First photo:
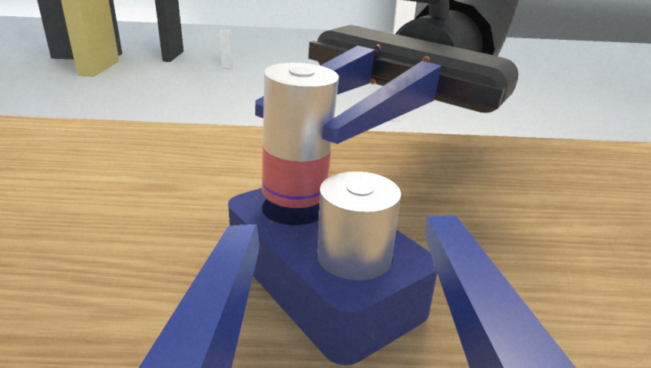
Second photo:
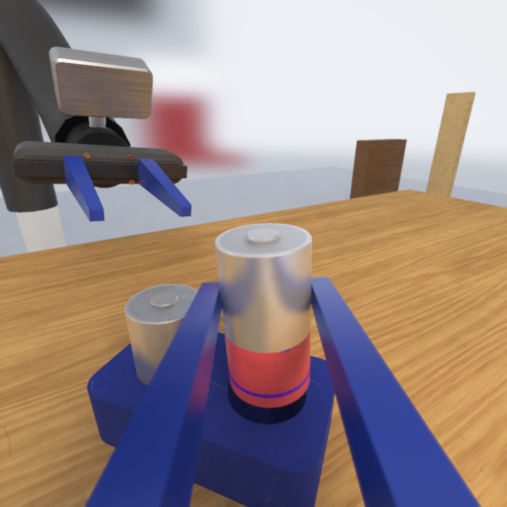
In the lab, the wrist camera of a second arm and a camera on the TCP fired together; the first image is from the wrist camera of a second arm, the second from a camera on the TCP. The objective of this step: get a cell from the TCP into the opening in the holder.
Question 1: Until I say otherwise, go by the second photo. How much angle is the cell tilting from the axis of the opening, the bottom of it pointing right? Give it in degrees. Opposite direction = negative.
+3
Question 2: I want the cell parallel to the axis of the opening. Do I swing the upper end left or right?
Right
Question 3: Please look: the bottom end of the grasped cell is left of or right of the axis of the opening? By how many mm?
1.1 mm right
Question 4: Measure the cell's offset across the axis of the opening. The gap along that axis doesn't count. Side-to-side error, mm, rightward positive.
1.1 mm
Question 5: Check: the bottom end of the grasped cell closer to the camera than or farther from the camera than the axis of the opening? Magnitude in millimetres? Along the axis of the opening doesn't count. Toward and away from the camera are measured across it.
1.0 mm closer
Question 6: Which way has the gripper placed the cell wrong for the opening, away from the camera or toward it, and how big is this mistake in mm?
Toward the camera, 1.0 mm.
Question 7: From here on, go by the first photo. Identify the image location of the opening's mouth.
[294, 207]
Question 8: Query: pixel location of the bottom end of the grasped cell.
[294, 190]
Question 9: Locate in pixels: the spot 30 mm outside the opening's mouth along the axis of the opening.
[295, 154]
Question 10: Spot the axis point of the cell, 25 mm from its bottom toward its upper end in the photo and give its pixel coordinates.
[297, 146]
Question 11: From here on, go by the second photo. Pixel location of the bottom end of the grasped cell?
[269, 375]
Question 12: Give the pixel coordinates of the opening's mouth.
[266, 389]
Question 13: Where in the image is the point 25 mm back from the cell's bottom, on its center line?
[267, 325]
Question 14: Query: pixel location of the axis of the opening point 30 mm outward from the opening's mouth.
[267, 332]
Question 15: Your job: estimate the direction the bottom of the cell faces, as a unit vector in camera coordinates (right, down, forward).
[0.06, 0.92, 0.39]
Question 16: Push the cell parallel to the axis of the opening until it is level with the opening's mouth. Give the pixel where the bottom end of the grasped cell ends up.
[269, 391]
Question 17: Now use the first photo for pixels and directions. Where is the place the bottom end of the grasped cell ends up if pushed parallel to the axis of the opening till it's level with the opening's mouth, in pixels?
[294, 205]
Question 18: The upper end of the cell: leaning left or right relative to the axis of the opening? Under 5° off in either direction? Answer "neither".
neither
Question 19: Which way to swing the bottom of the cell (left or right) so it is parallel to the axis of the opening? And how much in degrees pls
3° right
